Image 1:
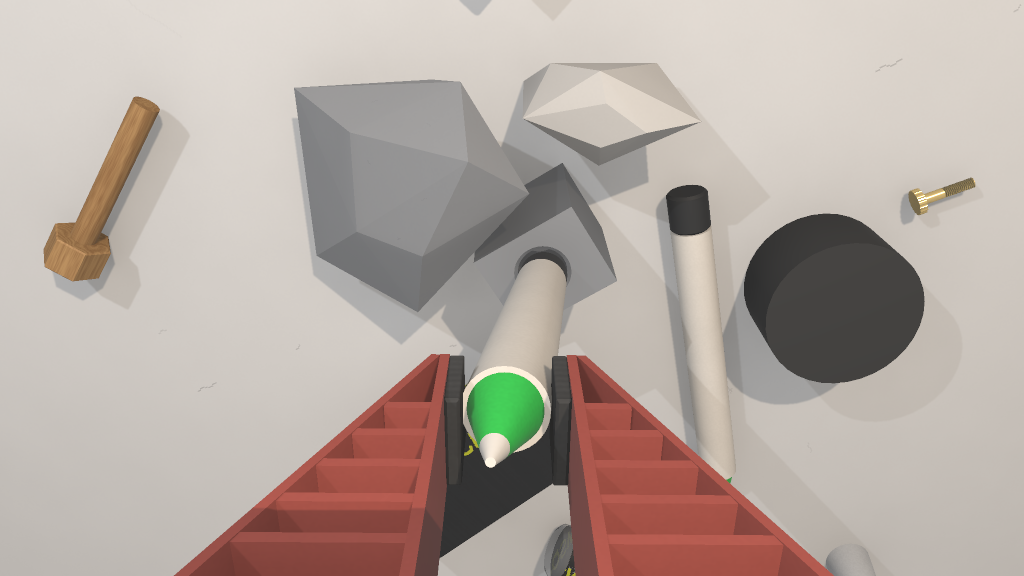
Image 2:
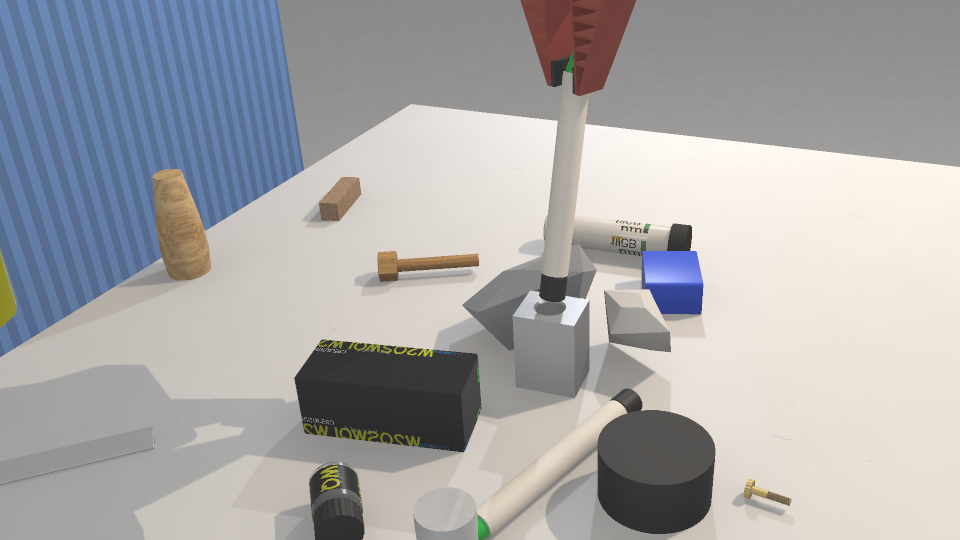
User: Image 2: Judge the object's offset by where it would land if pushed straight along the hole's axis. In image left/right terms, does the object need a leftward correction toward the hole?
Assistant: Yes

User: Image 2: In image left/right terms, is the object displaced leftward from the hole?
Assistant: No

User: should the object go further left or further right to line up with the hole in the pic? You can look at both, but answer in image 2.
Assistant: further left

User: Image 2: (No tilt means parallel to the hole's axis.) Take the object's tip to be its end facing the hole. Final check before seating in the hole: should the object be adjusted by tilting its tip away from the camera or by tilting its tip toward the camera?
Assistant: It should be adjusted by tilting its tip 13° away from the camera.

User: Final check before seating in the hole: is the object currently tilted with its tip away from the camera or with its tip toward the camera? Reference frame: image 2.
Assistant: It is tilted with its tip 13° toward the camera.

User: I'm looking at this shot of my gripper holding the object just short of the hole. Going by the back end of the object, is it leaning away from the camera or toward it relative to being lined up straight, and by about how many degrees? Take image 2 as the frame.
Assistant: Away from the camera, 13°

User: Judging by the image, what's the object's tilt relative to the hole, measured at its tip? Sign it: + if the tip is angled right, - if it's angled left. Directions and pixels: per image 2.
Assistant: -7°

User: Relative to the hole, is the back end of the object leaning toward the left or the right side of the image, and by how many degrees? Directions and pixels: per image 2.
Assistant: Toward the right side, 7 degrees

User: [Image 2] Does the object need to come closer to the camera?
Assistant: Yes.

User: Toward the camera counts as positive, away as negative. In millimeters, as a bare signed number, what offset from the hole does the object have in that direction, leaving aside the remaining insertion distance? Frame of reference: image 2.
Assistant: -0.9
